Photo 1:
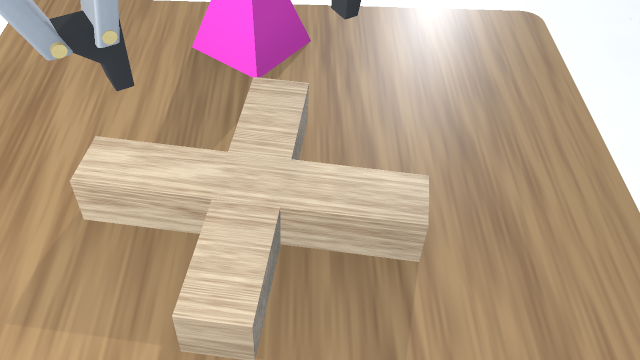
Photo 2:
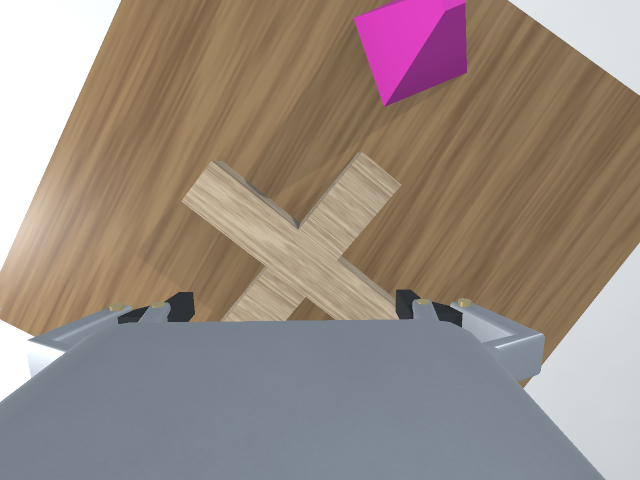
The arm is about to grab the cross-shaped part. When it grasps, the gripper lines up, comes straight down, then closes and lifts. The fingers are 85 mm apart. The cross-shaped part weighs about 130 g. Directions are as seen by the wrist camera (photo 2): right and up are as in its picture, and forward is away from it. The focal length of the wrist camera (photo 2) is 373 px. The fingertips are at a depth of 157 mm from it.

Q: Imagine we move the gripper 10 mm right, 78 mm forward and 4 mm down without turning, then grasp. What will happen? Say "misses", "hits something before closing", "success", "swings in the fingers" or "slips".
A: hits something before closing

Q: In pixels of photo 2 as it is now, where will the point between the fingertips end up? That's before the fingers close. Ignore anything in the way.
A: [319, 287]

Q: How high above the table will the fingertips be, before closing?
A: 20 mm
